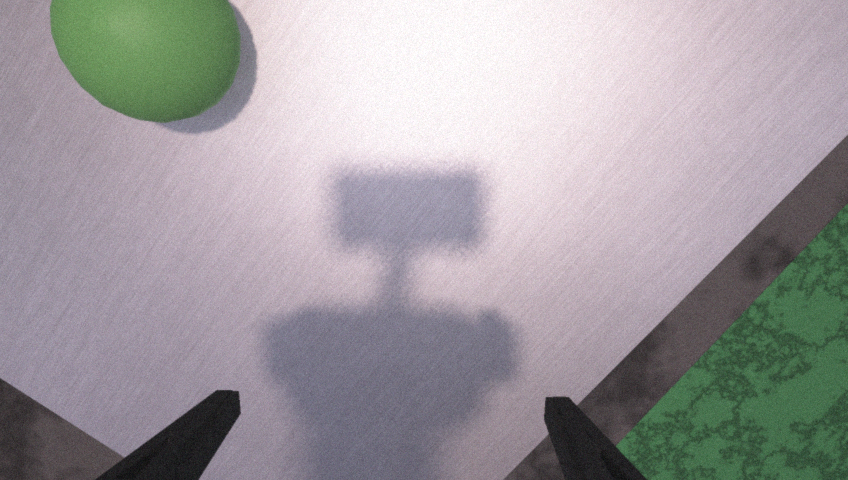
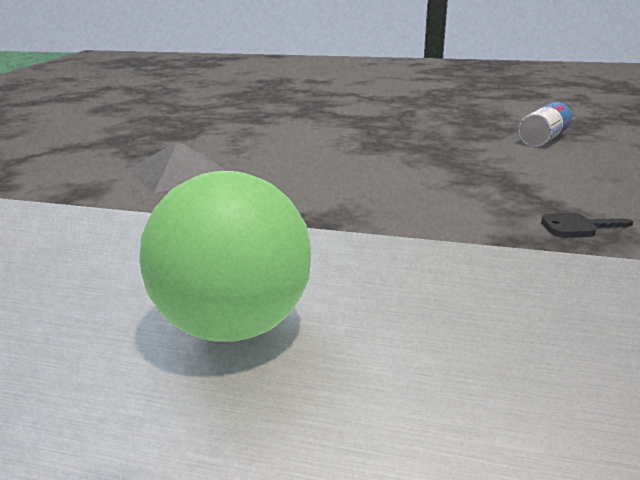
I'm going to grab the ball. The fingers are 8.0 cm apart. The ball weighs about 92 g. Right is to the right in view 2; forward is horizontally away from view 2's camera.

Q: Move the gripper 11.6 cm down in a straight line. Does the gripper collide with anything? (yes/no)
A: no
